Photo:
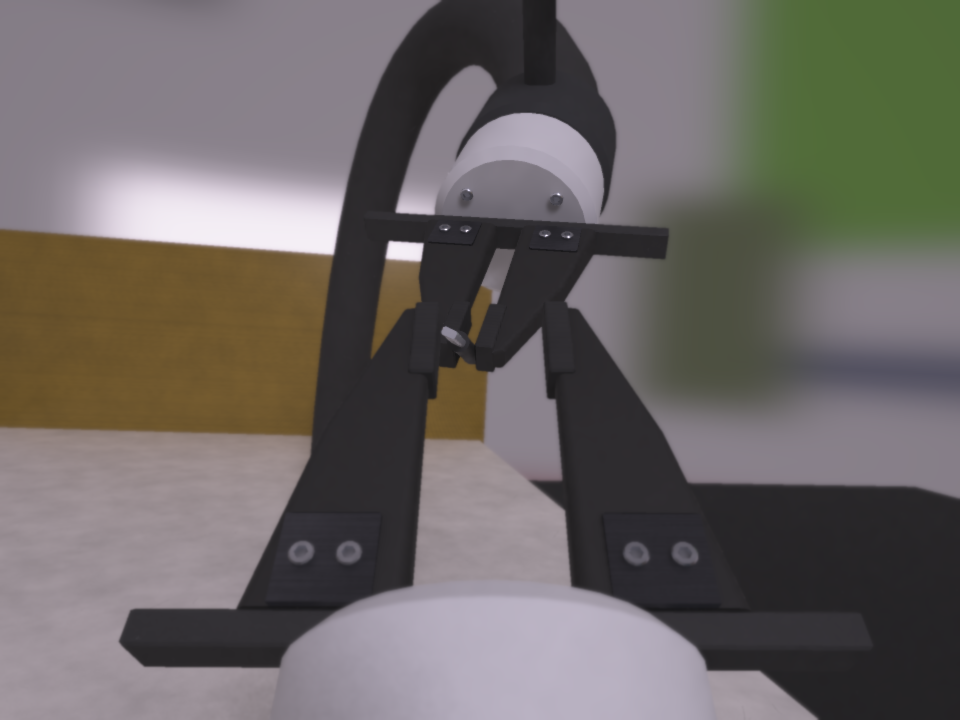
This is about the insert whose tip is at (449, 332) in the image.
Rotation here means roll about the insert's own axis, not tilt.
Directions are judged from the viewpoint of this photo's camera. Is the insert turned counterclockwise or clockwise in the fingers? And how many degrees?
Clockwise, 20 degrees
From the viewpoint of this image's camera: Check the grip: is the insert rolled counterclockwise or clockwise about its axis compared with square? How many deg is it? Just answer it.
Clockwise, 20 degrees
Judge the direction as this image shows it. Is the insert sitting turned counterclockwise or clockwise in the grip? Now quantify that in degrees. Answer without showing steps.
Clockwise, 20 degrees
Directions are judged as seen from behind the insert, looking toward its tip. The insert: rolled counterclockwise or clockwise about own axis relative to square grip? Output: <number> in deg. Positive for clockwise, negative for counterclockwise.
-20
